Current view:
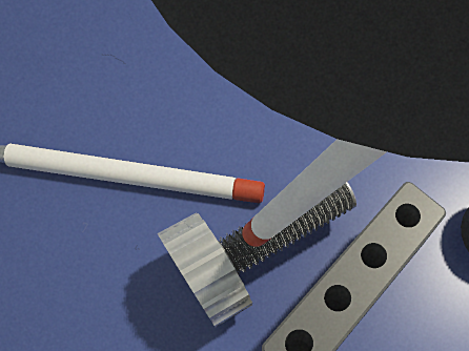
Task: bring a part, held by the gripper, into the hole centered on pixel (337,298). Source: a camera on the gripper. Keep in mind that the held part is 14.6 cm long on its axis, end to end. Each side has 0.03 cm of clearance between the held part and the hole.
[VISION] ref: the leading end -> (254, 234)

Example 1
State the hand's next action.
Tilt the part's top 18.5° left and 2.6° farther from the camera, pivoting on its leading end. Move the part 37 mm right and 24 mm closer to the camera. Then guide it straight in.
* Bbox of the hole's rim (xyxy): [324, 284, 351, 311]

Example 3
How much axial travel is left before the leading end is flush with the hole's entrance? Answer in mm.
Can't tell exactly from nearly end-on: about 0 to 10 mm. A look from the side would settle it.
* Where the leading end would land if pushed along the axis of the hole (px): (254, 235)
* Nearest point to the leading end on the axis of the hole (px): (338, 297)
